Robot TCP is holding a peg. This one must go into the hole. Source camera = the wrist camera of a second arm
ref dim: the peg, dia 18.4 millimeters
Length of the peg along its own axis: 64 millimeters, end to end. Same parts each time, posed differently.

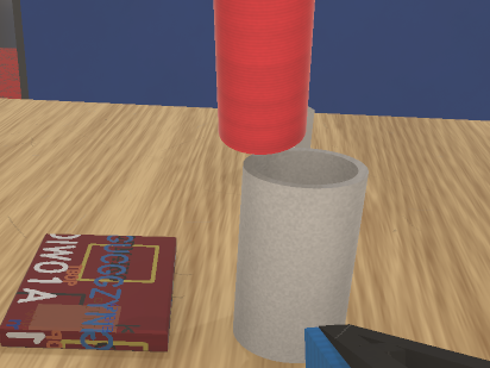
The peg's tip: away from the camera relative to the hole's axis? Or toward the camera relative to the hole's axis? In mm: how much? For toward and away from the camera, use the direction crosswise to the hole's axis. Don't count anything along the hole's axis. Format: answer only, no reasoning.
0.8 mm away
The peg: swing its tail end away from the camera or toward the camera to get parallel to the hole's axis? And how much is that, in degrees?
17° away
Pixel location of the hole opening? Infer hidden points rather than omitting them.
(304, 166)
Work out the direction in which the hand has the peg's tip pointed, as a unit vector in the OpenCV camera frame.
[0.09, 0.70, 0.71]

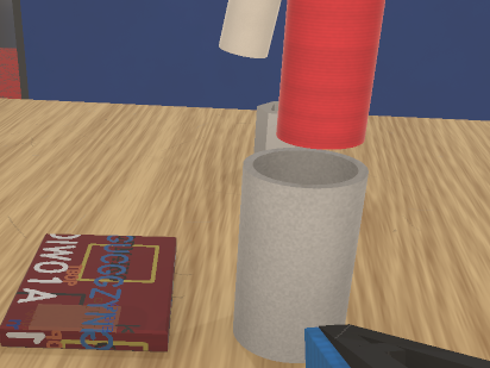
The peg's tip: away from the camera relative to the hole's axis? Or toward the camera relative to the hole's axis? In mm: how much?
2.1 mm away
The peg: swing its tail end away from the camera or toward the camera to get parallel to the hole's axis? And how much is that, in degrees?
0°
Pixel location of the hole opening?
(304, 166)
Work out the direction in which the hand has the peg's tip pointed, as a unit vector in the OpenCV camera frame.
[0.00, 0.88, 0.48]

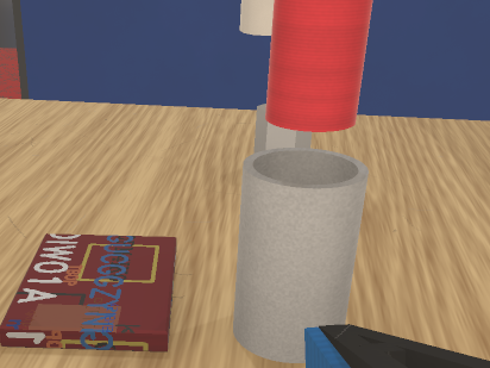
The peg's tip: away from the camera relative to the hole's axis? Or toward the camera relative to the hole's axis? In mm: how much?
0.0 mm
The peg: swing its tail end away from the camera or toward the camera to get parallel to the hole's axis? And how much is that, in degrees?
0°
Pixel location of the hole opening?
(304, 166)
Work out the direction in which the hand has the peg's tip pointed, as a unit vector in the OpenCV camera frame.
[0.00, 0.88, 0.48]
